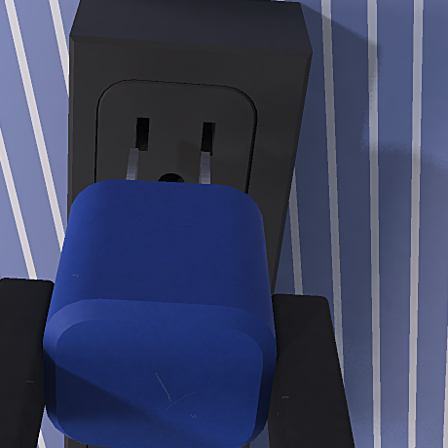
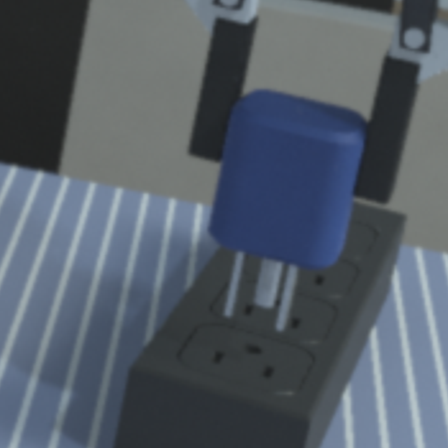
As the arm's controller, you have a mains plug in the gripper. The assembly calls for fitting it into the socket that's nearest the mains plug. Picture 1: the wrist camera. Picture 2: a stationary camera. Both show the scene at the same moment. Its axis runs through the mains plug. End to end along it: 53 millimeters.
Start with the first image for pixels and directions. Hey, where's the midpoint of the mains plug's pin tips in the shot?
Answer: (167, 188)
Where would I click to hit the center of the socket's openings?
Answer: (173, 159)
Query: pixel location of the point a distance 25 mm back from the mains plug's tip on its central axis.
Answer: (163, 267)
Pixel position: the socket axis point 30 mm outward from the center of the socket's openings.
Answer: (169, 246)
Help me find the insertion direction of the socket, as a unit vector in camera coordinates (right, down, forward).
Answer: [0.05, -0.53, 0.84]
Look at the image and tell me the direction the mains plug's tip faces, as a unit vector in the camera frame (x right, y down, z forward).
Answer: [0.05, -0.53, 0.85]
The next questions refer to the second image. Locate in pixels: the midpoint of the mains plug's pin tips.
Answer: (259, 312)
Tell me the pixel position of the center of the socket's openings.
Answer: (246, 357)
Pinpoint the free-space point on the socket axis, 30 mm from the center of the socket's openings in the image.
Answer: (270, 247)
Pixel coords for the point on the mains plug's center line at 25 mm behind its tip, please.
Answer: (279, 219)
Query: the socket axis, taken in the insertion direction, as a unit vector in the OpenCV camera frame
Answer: [-0.14, 0.95, 0.29]
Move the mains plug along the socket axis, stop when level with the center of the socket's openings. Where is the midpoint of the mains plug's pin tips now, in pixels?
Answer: (248, 359)
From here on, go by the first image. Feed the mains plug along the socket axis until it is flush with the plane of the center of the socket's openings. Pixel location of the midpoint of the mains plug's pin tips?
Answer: (169, 154)
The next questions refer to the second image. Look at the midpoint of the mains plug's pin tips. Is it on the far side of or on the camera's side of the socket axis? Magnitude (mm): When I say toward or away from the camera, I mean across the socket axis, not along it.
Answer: camera's side, 1.3 mm
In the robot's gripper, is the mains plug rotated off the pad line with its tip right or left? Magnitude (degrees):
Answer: 0°
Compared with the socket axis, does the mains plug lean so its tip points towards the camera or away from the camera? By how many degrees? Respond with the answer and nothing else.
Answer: 0°
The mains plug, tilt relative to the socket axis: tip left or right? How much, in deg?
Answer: 0°
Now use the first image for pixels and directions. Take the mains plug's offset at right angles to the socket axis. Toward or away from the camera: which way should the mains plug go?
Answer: Away from the camera
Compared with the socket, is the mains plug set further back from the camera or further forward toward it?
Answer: Further forward
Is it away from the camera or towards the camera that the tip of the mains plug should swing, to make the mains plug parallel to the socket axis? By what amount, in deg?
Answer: 0°
